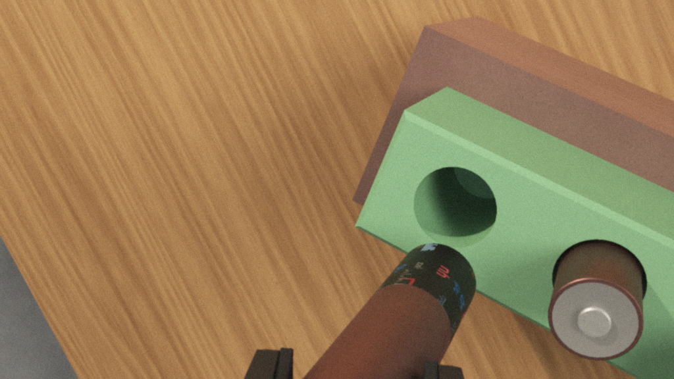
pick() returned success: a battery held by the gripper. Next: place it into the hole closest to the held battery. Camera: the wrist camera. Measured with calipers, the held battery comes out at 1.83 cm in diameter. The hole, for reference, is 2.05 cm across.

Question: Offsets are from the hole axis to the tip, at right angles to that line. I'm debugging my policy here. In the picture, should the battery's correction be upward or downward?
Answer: Upward
